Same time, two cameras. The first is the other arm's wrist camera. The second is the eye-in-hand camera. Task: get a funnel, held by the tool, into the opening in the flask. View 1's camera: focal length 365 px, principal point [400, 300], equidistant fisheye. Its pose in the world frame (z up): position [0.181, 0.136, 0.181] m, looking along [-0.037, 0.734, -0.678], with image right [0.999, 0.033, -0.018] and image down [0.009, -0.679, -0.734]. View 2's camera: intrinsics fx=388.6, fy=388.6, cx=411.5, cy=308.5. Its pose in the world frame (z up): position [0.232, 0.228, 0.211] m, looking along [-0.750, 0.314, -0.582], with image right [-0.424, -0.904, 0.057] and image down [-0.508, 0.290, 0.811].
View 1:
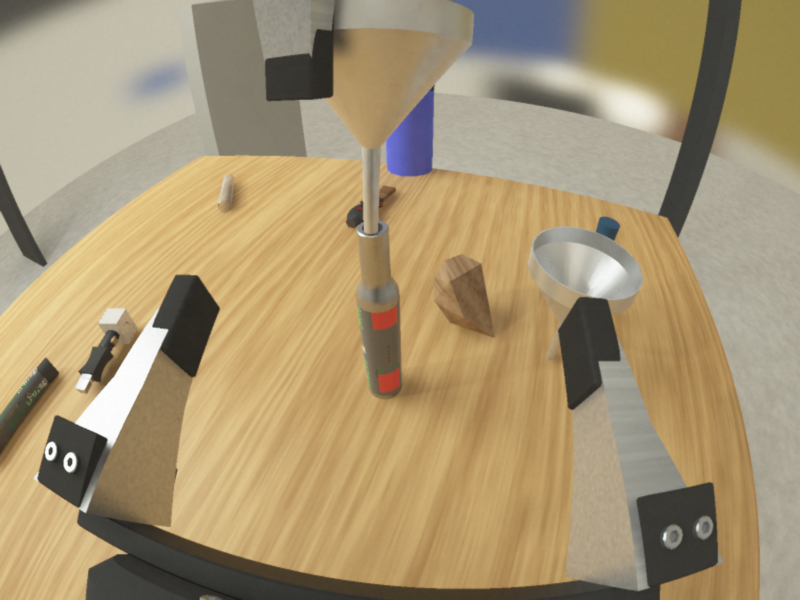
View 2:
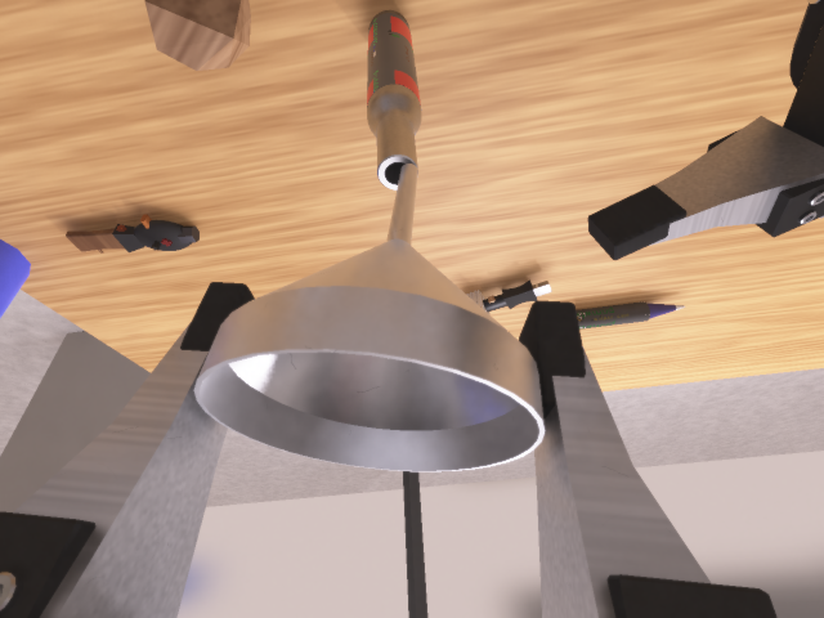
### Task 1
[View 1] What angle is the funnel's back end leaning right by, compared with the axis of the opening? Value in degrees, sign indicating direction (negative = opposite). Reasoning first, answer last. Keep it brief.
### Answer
Tip at [370, 231]
50 mm back along its center line: [372, 96]
If it were straight, that would be at [362, 99]
The difference has a component of 10.7 px right
At about 3.12 px/mm, that's 10.7 / 3.12 = 3.4 mm
Its back end leans asin(3.4 / 50) = 4° that way, so its tip points left
Answer: 4

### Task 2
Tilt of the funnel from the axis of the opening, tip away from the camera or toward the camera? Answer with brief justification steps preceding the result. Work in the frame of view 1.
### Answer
If it were straight, the funnel would be seen about 58° from end-on
It's seen about 66° from end-on
Its back end leans 66 - 58 = 8° away from the camera, so its tip points toward the camera
Answer: toward

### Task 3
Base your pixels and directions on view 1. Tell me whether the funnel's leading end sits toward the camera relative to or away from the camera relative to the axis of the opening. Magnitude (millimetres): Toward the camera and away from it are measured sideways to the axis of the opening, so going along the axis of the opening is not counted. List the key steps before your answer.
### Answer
View 1: tip at [370, 231], opening at [372, 227]
View 2: tip at [409, 170], opening at [397, 173]
Let g be the gap along the axis, d the offset away from view 1's camera, and s the offset to the right in view 1
s ≈ -0.7 mm
In view 1 it looks -1.2 mm out along the axis: 0.86 g + 0.52 d = -1.2
In view 2 it looks 3.6 mm across the axis (right is positive): -0.85 d - 0.52 s = 3.6
Solving: g = 0.9 mm, d = -3.8 mm
Answer: toward, 3.8 mm
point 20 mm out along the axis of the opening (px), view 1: [369, 180]
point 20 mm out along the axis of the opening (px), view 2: [400, 217]
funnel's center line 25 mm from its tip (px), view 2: [401, 228]
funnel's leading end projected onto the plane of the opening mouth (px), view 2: [409, 169]
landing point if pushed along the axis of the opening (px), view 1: [371, 232]

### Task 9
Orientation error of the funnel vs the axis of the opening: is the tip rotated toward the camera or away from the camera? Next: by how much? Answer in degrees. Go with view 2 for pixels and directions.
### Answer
0°

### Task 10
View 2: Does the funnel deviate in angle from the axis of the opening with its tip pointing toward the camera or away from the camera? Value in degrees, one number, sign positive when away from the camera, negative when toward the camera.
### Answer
0
